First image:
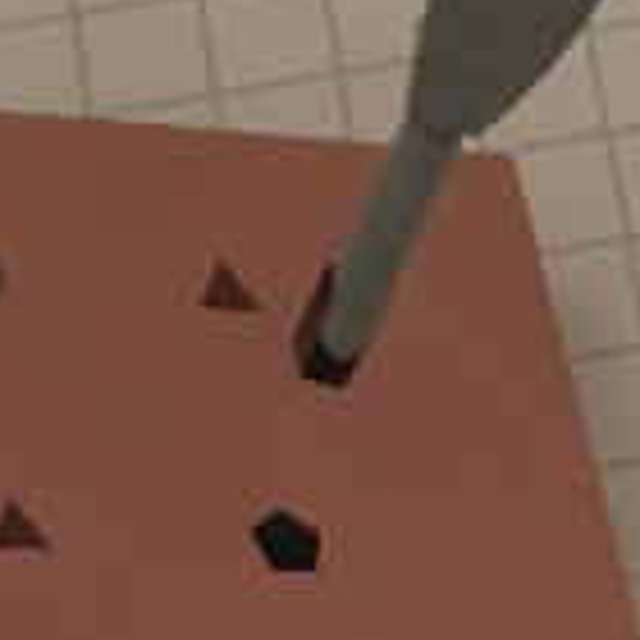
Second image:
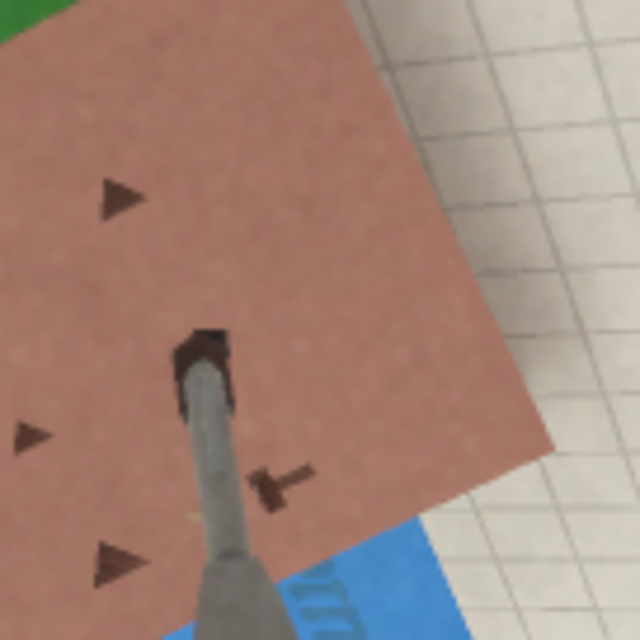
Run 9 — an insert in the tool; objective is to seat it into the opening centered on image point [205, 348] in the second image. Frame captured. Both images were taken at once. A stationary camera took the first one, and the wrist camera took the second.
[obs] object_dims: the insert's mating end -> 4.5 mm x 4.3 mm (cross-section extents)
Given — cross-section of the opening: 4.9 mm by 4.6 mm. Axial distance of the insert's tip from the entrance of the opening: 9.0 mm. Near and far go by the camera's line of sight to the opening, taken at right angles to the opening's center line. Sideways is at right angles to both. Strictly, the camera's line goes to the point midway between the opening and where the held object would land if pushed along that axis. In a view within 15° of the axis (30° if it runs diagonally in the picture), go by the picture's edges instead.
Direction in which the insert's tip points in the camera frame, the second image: [0.00, -0.69, 0.73]
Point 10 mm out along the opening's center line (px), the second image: (233, 419)
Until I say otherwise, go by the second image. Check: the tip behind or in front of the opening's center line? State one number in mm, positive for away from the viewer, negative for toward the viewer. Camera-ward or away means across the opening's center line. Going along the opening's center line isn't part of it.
-7.4
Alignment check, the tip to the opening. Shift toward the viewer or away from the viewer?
Away
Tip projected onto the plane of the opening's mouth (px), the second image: (174, 289)
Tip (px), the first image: (324, 360)
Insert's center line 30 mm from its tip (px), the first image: (464, 60)
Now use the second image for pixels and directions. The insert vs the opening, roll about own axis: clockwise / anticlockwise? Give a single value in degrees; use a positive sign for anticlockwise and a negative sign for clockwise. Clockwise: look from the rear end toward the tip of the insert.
-19
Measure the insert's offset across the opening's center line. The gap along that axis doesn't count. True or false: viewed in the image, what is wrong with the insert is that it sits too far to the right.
False
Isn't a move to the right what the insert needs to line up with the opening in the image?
Yes
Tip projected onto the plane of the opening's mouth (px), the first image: (266, 441)
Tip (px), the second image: (198, 353)
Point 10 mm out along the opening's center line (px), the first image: (352, 454)
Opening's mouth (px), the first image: (287, 543)
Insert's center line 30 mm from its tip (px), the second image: (238, 615)
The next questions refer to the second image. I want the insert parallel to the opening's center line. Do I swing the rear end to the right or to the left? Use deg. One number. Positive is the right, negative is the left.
8
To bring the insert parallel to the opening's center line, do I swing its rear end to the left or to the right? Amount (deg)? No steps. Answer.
Right, 8 deg
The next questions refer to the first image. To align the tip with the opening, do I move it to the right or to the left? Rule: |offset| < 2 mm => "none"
Right
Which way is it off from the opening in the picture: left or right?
Left
